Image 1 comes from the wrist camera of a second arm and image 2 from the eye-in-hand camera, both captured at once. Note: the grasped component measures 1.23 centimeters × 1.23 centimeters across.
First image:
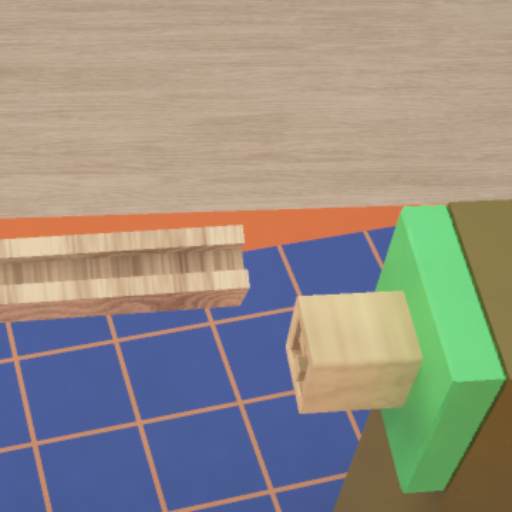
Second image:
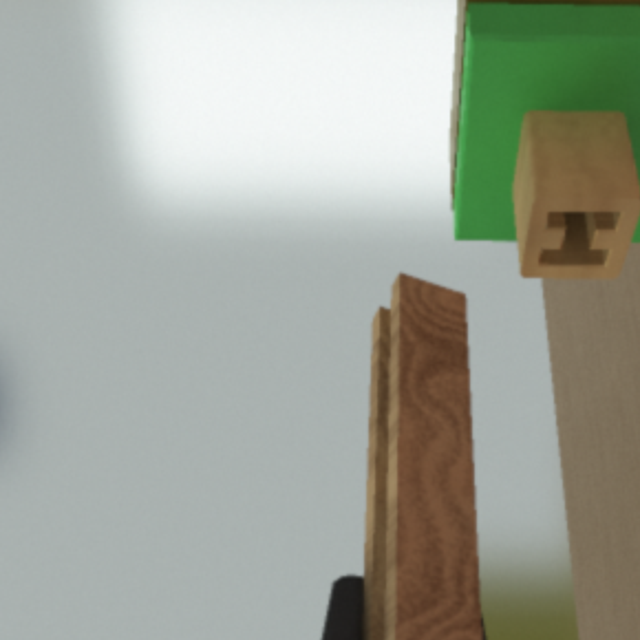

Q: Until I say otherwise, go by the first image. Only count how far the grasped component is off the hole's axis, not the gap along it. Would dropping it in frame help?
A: Yes
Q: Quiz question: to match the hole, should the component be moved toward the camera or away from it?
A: Away from it
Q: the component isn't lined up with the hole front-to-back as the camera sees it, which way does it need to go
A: back, away from the camera
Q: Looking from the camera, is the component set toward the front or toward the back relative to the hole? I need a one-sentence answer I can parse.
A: It is set toward the front.
